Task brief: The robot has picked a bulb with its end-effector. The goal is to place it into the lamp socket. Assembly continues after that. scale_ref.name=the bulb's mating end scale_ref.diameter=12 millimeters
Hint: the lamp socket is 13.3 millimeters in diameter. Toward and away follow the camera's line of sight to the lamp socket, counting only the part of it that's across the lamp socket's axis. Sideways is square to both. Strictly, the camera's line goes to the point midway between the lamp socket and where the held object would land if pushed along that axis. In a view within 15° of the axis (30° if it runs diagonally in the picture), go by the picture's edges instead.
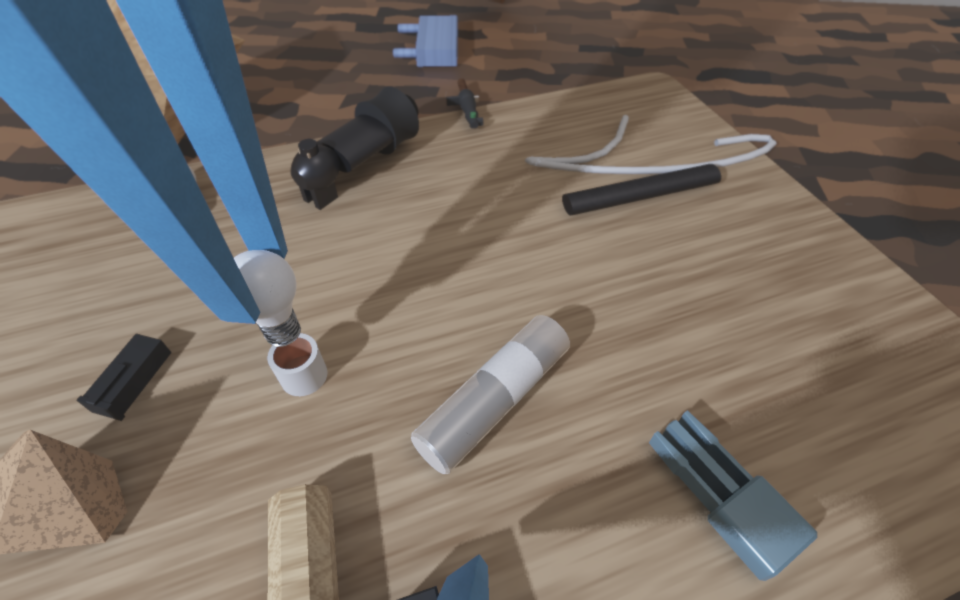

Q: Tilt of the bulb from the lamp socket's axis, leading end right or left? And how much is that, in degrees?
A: 0°
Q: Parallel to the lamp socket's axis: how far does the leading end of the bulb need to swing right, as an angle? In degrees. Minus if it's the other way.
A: 0
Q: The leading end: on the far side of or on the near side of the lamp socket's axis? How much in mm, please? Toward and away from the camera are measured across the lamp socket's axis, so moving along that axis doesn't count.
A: far side, 2 mm
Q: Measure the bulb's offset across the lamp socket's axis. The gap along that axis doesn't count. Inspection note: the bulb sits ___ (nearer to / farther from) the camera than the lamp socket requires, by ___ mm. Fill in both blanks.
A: Farther from, 2 mm
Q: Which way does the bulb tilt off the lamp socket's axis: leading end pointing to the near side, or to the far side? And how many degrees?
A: far side, 1°
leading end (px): (283, 332)
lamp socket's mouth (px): (292, 353)
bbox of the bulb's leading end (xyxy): [265, 318, 301, 347]
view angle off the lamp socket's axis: 38°
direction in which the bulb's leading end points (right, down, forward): [-0.02, 0.61, 0.79]
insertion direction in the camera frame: [0.00, 0.63, 0.78]
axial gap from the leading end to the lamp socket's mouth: 9 mm
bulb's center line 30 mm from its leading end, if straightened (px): (253, 272)
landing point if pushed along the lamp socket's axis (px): (291, 348)
